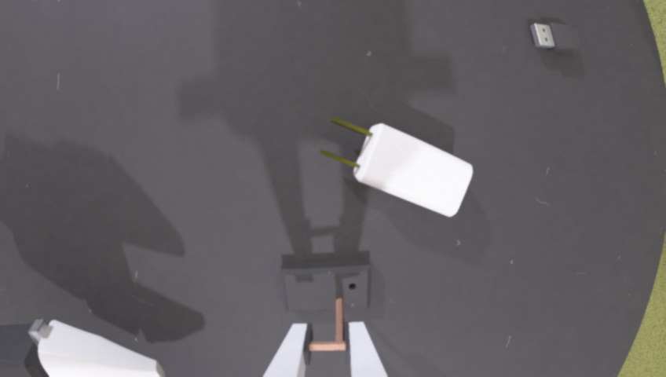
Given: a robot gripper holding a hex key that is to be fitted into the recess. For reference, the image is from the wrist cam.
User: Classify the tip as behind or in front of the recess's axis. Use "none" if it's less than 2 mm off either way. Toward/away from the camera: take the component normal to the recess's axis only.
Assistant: Behind
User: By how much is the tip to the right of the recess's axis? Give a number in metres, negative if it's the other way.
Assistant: -0.0065
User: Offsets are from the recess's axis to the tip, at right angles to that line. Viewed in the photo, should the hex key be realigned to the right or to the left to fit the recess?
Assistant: Right
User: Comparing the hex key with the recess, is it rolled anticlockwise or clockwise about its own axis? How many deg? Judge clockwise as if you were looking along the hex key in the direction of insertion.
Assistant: Hard to tell from this view: probably between 21° clockwise and 17° anticlockwise. I'd look again from closer, or from another side.
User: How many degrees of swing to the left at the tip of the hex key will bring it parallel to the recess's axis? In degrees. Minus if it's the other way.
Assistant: 3
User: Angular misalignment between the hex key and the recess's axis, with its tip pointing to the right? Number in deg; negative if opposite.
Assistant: 3
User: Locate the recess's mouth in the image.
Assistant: [352, 286]
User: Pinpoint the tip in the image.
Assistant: [339, 300]
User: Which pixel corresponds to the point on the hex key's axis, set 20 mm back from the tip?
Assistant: [340, 327]
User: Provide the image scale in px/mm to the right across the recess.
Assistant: 2.3
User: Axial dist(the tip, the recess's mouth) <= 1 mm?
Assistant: Yes
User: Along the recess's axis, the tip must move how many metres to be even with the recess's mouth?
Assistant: 0.0002 m
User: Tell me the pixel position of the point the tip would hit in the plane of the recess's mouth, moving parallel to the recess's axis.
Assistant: [339, 300]
